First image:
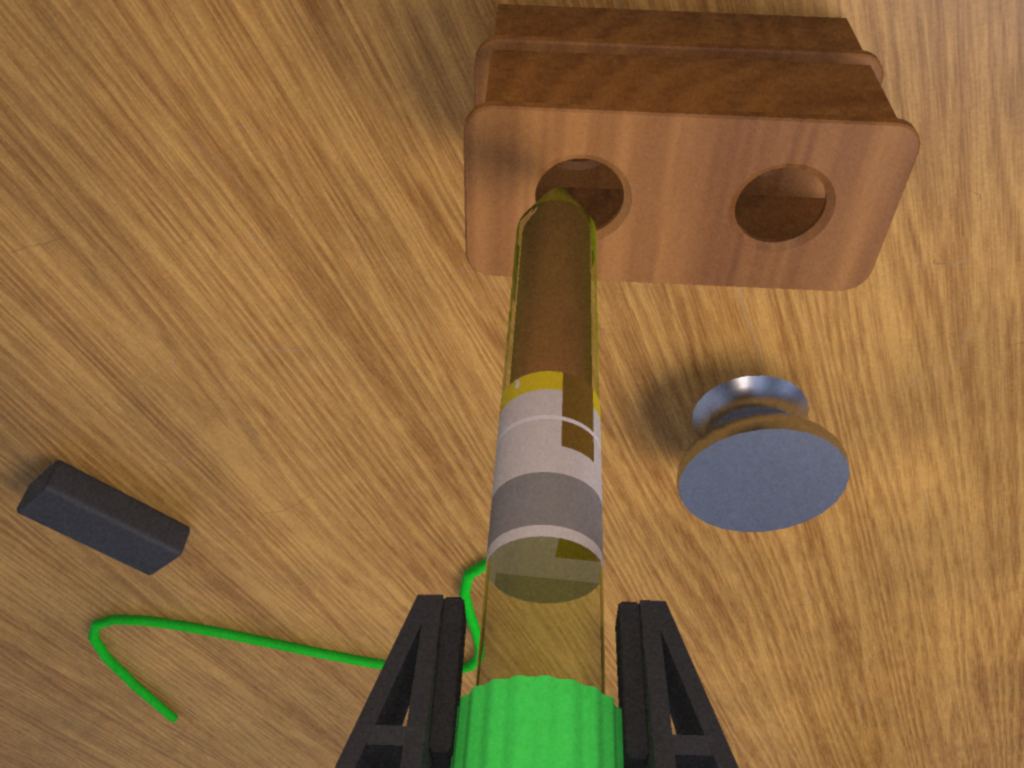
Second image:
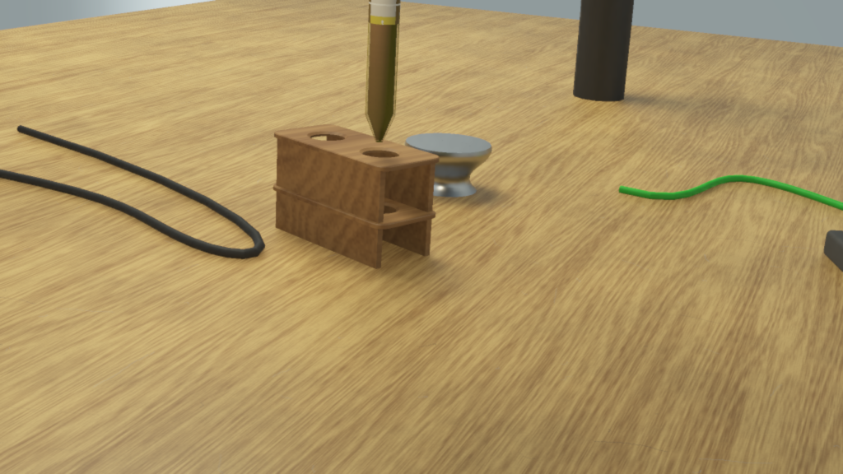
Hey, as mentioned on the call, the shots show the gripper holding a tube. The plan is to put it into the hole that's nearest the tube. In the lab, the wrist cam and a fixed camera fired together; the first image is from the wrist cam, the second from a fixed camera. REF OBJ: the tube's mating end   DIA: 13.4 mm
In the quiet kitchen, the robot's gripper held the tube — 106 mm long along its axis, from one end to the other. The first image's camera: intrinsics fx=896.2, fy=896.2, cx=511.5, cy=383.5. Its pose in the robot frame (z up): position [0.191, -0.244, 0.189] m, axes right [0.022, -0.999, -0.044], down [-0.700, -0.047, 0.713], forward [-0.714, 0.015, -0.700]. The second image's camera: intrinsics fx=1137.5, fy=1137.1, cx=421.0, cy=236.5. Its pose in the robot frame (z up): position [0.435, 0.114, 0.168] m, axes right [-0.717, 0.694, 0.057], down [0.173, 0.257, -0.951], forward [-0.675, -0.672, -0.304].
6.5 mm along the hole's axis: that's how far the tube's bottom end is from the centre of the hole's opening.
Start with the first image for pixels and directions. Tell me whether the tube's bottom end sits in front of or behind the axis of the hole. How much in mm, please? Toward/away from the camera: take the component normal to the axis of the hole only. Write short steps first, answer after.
The first image: tip at (557, 195), hole at (579, 200)
The second image: tip at (379, 141), hole at (380, 152)
Let g be the gap along the axis, d the offset away from the first image's camera, and s the offset to the right in the first image
s ≈ -4.0 mm
In the first image it looks -1.1 mm out along the axis: 0.56 g + 0.83 d + 0.02 s = -1.1
In the second image it looks 4.7 mm out along the axis: 0.97 g + 0.17 d + 0.16 s = 4.7
Solving: g = 6.5 mm, d = -5.6 mm
Final answer: in front, 5.6 mm
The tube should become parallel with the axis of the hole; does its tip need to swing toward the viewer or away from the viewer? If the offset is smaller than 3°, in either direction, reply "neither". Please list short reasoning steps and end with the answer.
Tip at (557, 195)
50 mm back along its center line: (550, 394)
If it were straight, that would be at (554, 399)
The difference has a component of 5.4 px toward the viewer
At about 5.02 px/mm, that's 5.4 / 5.02 = 1.1 mm
Its rear end leans asin(1.1 / 50) = 1° that way, so its tip points away from the viewer
Final answer: neither
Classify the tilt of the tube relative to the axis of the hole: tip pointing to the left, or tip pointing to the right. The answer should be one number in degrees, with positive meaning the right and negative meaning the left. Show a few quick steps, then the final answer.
Tip at (557, 195)
50 mm back along its center line: (550, 394)
If it were straight, that would be at (554, 399)
The difference has a component of 3.6 px to the left
At about 7.27 px/mm, that's 3.6 / 7.27 = 0.5 mm
Its rear end leans asin(0.5 / 50) = 1° that way, so its tip points to the right
Final answer: 1
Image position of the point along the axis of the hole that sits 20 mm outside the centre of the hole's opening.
(580, 267)
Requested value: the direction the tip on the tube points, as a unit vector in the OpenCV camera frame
[0.06, -0.70, 0.71]
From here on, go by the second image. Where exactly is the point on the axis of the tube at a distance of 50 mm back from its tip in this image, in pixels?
(383, 28)
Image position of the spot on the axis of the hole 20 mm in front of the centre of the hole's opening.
(382, 108)
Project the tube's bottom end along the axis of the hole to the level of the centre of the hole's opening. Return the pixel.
(378, 155)
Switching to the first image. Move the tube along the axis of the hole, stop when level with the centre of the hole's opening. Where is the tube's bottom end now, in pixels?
(557, 174)
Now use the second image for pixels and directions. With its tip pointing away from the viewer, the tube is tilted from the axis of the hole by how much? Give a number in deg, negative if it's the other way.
1
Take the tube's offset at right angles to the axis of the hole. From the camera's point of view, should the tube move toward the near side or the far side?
Toward the far side.
